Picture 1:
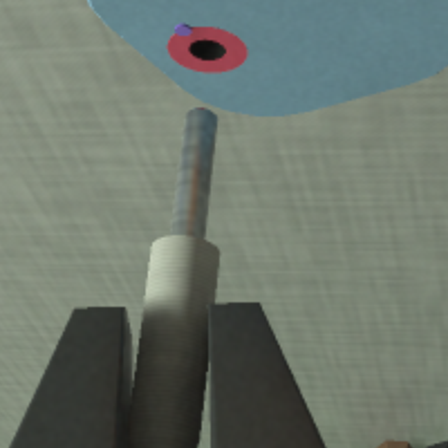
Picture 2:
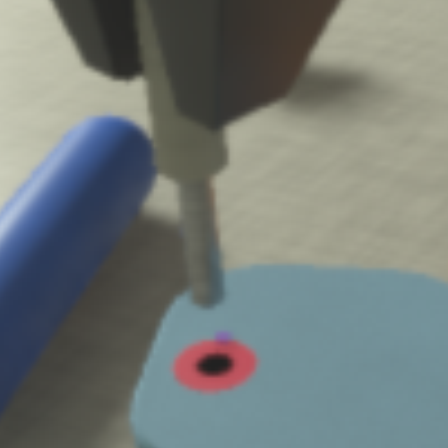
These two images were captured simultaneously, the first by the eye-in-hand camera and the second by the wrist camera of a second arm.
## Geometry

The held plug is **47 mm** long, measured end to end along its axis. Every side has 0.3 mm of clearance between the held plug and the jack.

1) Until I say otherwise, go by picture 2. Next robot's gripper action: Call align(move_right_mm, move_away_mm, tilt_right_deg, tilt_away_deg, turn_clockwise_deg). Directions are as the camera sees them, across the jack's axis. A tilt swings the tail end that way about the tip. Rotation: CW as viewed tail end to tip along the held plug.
align(-0.2, 0.1, 0, 0, 0)

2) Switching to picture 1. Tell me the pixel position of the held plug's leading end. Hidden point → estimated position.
[201, 113]

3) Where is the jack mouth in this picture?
[207, 50]

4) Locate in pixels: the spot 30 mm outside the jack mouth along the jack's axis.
[182, 273]

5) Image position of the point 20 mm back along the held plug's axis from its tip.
[184, 267]

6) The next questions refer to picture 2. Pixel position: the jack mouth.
[214, 365]

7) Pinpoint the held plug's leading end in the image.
[208, 301]

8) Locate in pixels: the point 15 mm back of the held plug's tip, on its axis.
[195, 187]

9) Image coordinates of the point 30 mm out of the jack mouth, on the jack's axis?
[188, 141]

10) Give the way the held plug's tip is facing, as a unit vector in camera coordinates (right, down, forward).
[0.05, 0.73, 0.68]

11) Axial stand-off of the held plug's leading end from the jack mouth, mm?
9 mm

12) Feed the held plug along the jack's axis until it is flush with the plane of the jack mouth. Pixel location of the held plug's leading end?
[216, 365]

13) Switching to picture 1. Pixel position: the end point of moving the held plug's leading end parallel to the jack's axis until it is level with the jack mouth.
[208, 49]

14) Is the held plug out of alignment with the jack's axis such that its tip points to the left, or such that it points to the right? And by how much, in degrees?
right, 0.2°

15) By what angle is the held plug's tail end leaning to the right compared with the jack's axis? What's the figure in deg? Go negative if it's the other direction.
-0.2
